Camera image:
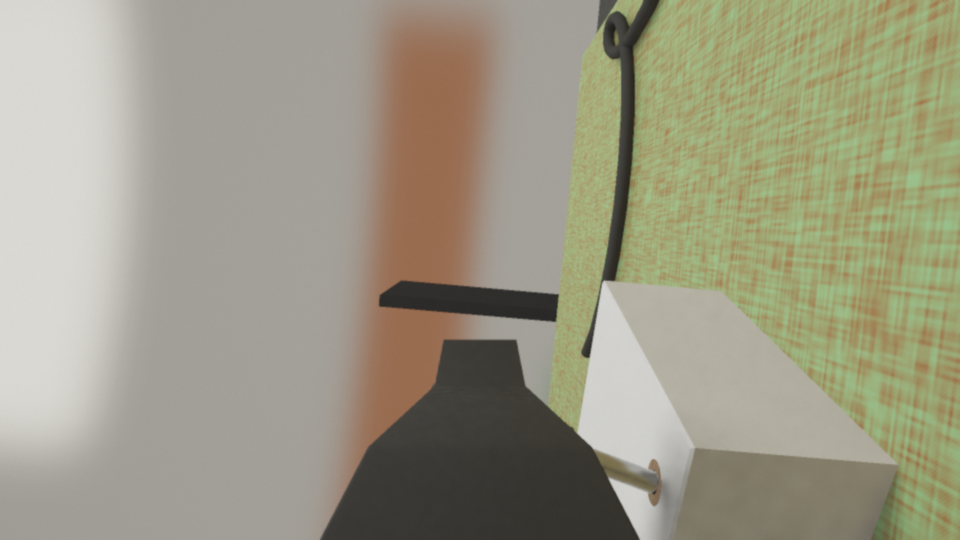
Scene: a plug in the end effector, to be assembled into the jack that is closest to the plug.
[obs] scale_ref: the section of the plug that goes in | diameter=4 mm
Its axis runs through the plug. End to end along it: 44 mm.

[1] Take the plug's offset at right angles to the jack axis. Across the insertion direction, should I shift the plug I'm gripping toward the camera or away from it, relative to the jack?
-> I should shift it away from the camera.
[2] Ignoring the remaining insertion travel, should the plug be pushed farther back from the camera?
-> Yes.
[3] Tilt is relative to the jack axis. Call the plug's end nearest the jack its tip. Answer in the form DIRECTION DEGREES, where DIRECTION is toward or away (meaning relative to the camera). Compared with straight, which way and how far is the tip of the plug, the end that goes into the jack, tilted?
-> away 9.7
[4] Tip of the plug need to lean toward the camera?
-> Yes
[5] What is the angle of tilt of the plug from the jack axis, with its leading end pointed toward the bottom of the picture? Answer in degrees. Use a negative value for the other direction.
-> 14.5
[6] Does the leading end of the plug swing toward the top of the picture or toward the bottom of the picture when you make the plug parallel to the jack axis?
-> Up
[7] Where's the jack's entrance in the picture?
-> x=653, y=482
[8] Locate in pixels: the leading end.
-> x=654, y=483
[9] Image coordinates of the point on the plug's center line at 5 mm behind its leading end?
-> x=630, y=474
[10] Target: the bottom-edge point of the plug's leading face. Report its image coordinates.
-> x=653, y=491
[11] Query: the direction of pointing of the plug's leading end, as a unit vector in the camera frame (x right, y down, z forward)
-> [0.92, 0.37, 0.10]
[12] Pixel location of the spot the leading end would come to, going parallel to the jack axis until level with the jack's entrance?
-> x=665, y=484
